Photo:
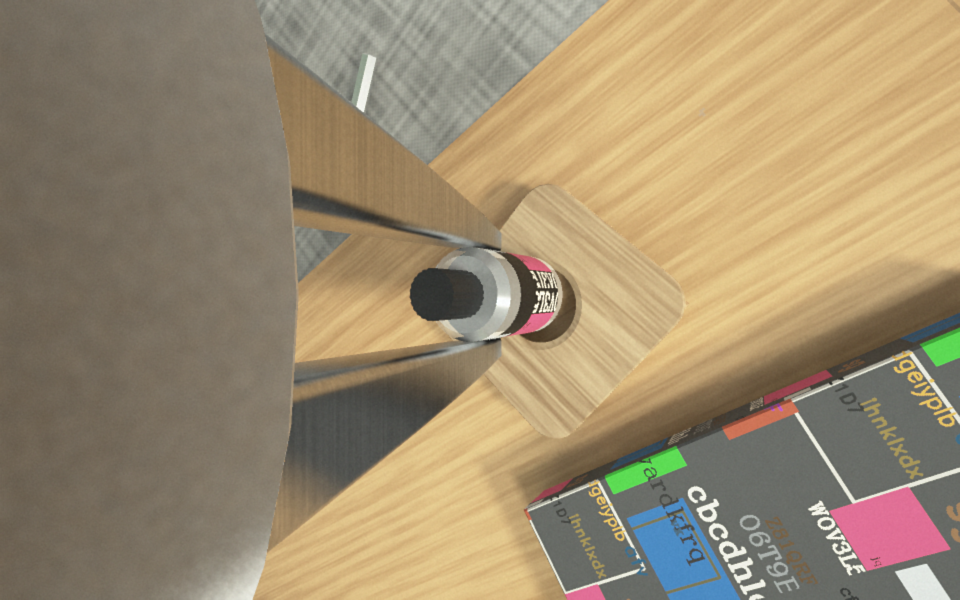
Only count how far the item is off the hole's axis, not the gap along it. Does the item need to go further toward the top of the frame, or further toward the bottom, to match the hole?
Further toward the bottom
